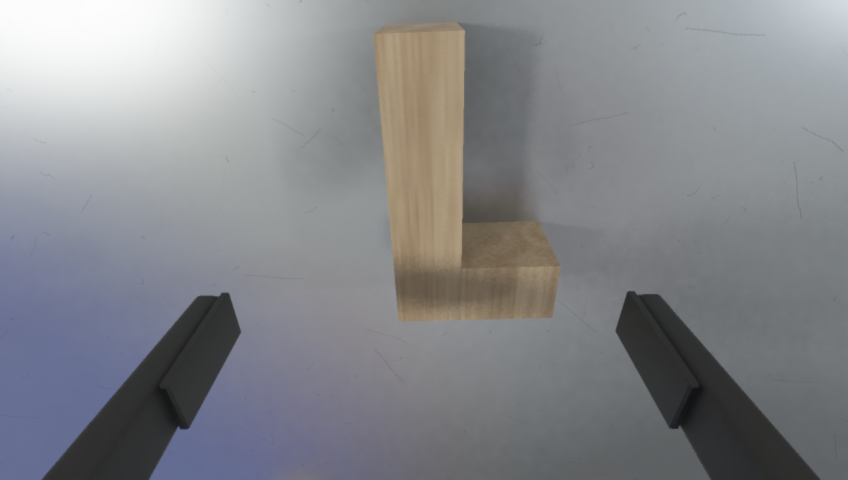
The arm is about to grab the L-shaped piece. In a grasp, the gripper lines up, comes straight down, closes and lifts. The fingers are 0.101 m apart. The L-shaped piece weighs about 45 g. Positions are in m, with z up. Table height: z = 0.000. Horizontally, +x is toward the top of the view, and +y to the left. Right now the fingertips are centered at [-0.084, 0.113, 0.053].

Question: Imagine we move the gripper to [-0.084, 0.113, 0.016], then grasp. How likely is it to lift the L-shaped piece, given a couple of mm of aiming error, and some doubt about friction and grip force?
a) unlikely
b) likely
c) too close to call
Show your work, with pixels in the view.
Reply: Open fingertips: [279, 238] and [578, 237]
Their height above the table: 0.016 m
Way in: clear.
The fingers overlap it by 0.014 m from their tips.
Width at the pads: 0.051 m
Once gripped, the pads press on it head-on.
Weight: about 45 g
Center of mass: [446, 207], 0.015 m horizontally from the middle of where it's gripped
The pads can hold that.
Answer: b

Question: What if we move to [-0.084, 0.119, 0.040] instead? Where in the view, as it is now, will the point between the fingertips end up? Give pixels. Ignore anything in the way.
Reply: [405, 282]

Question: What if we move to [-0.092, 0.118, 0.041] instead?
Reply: [411, 306]
